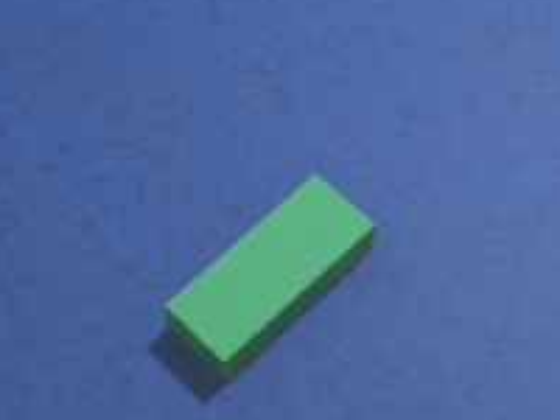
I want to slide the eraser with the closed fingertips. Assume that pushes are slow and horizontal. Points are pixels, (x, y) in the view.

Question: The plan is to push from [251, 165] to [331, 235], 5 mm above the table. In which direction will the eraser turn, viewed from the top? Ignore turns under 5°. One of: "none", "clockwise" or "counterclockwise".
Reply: clockwise
